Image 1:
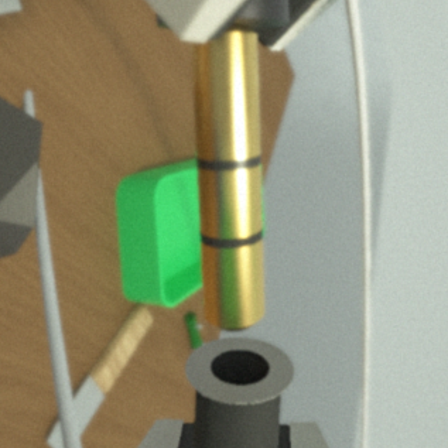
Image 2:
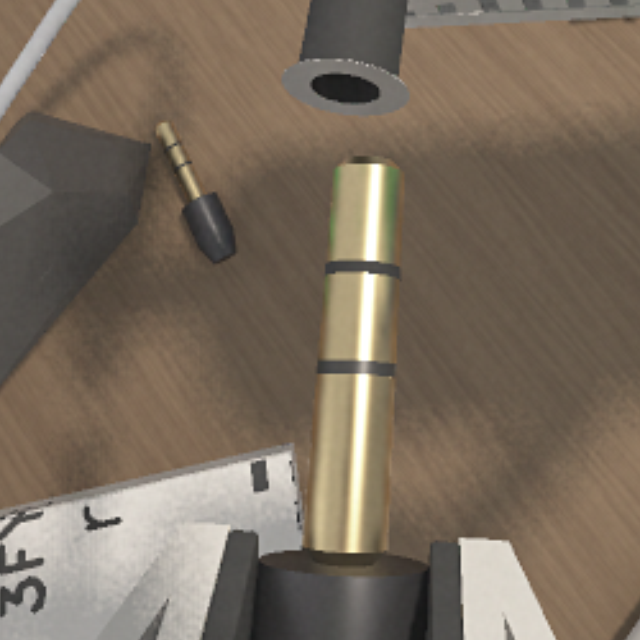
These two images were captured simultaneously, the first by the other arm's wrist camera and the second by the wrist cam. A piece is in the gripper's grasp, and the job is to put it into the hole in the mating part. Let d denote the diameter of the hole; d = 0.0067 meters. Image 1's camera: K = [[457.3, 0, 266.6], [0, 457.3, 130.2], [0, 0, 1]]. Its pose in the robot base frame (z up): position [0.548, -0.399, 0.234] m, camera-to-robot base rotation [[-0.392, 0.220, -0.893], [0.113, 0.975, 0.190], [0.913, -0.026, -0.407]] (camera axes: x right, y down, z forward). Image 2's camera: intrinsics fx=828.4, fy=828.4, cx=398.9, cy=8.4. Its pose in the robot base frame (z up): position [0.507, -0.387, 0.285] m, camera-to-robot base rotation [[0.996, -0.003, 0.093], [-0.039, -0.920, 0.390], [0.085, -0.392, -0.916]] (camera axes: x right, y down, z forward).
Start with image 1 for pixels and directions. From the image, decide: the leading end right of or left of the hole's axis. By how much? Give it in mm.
Left, 0.9 mm
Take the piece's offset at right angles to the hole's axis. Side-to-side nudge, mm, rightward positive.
0.9 mm
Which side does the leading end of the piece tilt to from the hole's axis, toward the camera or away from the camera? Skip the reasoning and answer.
Away
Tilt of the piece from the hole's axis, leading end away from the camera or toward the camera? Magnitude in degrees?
Away, 2.0°
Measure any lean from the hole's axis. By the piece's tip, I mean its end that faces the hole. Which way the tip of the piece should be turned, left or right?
It should be turned to the left.
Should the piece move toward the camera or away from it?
away
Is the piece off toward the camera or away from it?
toward
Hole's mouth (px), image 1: [240, 366]
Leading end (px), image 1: [234, 320]
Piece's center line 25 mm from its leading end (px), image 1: [225, 78]
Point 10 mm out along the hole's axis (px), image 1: [245, 280]
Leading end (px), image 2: [369, 162]
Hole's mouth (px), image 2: [345, 88]
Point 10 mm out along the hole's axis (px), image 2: [329, 191]
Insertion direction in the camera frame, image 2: [0.11, -0.85, 0.51]
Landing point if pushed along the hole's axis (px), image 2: [379, 91]
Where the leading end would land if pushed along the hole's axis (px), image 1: [231, 384]
